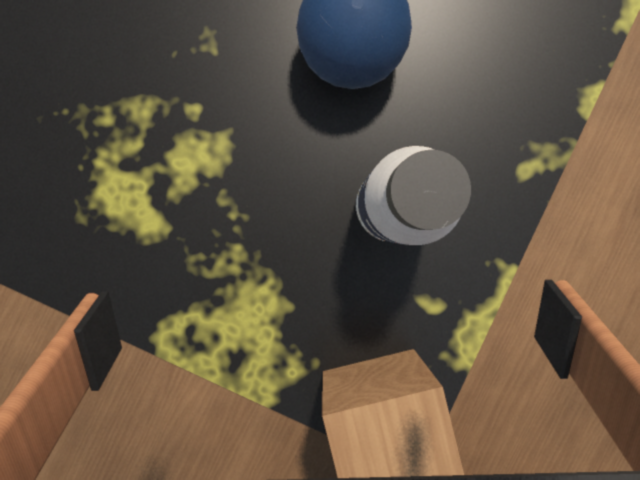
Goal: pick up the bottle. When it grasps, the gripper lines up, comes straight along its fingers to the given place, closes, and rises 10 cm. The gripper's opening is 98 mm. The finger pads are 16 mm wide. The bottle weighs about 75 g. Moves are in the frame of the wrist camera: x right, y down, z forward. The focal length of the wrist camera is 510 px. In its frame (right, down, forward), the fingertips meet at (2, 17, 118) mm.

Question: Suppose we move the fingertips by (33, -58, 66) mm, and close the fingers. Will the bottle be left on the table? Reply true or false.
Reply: true

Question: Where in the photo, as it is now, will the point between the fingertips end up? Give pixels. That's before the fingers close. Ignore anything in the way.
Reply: (415, 128)

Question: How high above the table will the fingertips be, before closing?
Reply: 89 mm
